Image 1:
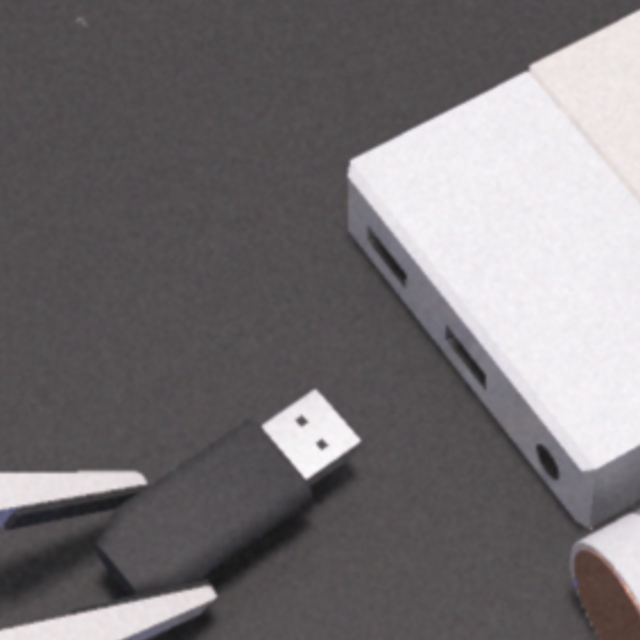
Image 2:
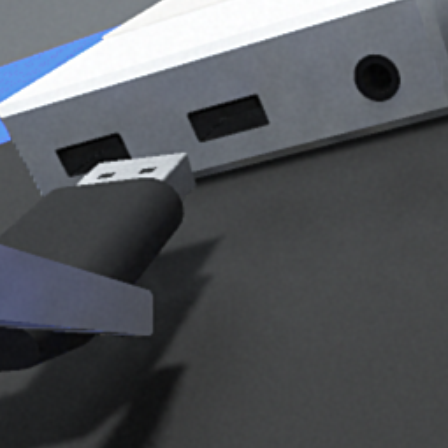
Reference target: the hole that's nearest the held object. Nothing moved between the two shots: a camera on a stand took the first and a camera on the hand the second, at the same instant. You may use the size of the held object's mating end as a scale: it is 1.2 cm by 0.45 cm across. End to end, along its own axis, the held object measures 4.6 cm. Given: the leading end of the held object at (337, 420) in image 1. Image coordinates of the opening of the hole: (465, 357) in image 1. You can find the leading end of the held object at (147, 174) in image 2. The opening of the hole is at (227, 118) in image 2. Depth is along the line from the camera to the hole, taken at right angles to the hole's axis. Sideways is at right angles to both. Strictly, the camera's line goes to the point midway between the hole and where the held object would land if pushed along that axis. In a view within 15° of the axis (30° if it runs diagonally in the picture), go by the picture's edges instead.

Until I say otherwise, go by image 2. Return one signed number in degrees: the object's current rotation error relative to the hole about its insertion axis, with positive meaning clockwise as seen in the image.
9

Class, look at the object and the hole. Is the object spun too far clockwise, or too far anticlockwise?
clockwise

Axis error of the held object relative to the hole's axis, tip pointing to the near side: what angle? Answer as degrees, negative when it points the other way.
-7

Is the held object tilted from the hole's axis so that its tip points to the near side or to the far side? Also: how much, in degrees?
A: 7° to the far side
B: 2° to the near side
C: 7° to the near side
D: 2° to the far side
A

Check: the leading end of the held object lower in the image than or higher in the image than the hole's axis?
Higher

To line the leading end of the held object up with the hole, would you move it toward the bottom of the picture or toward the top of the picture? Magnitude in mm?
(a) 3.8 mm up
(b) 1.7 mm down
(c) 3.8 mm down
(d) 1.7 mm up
b
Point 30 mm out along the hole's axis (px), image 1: (314, 438)
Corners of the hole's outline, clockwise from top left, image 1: (445, 323), (486, 375), (485, 391), (445, 339)
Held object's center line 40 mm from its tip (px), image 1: (144, 553)
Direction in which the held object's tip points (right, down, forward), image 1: [0.76, -0.50, 0.42]
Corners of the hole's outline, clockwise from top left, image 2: (185, 113), (257, 93), (270, 124), (199, 143)
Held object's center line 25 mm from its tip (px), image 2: (70, 255)
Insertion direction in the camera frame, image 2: [0.20, -0.55, 0.81]
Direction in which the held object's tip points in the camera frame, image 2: [0.08, -0.51, 0.85]
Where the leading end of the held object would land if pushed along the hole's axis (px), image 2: (223, 106)
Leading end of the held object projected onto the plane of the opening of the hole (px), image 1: (466, 351)

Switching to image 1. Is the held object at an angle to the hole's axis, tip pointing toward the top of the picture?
Yes

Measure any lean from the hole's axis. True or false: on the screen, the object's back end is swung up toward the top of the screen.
False

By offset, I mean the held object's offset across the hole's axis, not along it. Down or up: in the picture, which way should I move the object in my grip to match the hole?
down
